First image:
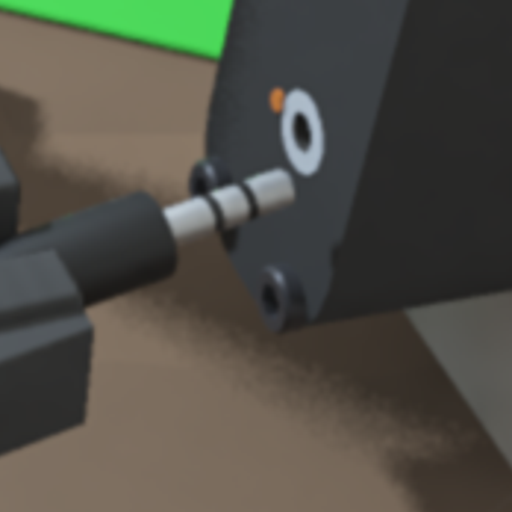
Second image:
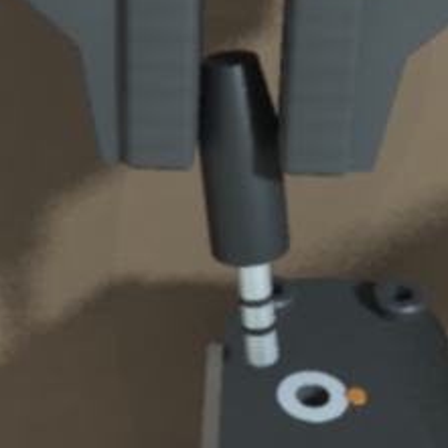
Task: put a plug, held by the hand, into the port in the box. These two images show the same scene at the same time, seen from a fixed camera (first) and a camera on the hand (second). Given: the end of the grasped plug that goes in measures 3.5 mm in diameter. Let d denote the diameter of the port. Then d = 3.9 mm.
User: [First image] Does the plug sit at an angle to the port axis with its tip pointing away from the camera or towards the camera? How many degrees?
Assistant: Away, 2°
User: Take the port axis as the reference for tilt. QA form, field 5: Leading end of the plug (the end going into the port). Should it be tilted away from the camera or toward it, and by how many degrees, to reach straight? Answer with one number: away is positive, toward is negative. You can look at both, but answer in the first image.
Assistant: -2°
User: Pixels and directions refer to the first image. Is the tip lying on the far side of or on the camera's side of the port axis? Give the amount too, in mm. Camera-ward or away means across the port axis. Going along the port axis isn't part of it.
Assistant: Camera's side, 3.5 mm
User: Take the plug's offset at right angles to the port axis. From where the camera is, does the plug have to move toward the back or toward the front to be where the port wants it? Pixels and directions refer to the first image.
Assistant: back
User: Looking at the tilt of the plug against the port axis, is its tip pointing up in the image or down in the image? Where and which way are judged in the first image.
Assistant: Up
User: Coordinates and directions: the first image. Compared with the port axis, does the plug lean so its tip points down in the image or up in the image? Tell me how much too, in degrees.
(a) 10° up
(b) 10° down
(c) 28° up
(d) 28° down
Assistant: a
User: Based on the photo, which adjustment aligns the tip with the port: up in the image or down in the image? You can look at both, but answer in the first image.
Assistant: Up
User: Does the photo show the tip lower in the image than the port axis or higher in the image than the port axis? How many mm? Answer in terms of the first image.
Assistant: Lower, 4.6 mm
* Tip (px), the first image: [288, 186]
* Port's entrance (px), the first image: [302, 132]
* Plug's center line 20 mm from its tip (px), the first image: [94, 255]
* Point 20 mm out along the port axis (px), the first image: [101, 163]
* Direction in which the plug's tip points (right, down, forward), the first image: [0.92, -0.31, 0.23]
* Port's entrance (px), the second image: [312, 395]
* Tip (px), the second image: [262, 360]
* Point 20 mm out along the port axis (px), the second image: [326, 245]
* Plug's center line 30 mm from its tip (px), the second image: [235, 103]
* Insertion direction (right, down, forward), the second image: [-0.04, 0.88, 0.47]
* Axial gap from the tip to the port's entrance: 3.9 mm
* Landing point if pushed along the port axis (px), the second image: [260, 388]
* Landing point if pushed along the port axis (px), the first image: [327, 179]
